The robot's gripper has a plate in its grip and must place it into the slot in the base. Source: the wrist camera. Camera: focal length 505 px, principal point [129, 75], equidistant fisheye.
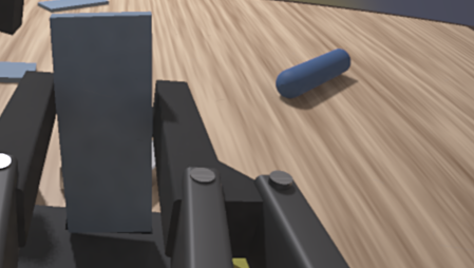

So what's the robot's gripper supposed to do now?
Swing the plate's top 6° right, pivoting on its bottom. Shift the plate 4.4 mm to the far side. Then slide it straight in.
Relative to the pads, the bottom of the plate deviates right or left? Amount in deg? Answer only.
6° right
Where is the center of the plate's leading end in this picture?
[110, 228]
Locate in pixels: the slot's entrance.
[109, 226]
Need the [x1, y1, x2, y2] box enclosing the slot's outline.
[65, 217, 152, 234]
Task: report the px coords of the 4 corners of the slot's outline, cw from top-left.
[66, 217], [151, 222], [152, 234], [65, 229]
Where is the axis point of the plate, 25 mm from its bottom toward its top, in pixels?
[106, 159]
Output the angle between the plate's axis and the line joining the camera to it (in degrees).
50
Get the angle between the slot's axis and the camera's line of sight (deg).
50
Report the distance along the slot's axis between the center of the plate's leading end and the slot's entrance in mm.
2.7 mm
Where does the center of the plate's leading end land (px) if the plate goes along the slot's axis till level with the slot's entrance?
[109, 235]
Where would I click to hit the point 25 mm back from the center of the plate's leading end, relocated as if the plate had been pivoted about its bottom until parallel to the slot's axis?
[115, 161]
